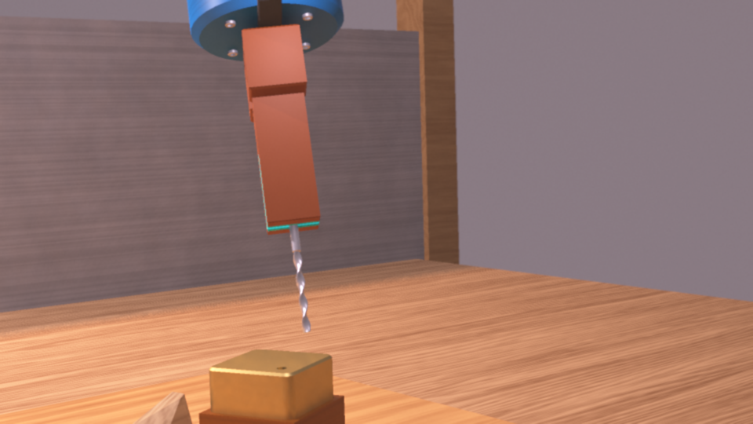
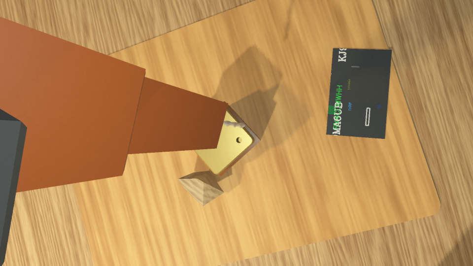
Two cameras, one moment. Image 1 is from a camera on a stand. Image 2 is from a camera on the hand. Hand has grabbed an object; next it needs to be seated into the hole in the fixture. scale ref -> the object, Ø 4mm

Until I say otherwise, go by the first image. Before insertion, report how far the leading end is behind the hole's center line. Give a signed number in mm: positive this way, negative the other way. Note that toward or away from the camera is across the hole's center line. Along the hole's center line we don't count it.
-1.0
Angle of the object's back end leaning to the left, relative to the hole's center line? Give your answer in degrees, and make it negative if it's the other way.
5
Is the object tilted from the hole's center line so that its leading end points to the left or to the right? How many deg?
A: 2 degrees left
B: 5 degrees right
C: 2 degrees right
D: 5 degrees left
B
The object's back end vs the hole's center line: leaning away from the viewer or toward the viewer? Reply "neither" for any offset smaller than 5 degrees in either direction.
Away
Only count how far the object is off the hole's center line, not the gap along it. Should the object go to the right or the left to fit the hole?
It should go to the left.
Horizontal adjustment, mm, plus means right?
-11.6 mm
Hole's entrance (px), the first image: (282, 368)
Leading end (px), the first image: (307, 332)
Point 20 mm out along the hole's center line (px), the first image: (280, 323)
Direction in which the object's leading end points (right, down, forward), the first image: [0.14, 0.96, -0.24]
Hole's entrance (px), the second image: (239, 140)
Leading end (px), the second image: (243, 126)
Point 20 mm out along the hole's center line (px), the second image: (236, 140)
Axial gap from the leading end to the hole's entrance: 15.9 mm
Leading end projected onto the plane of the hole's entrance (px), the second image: (244, 126)
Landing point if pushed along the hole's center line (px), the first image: (308, 367)
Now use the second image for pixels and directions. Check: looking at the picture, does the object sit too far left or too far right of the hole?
Too far right
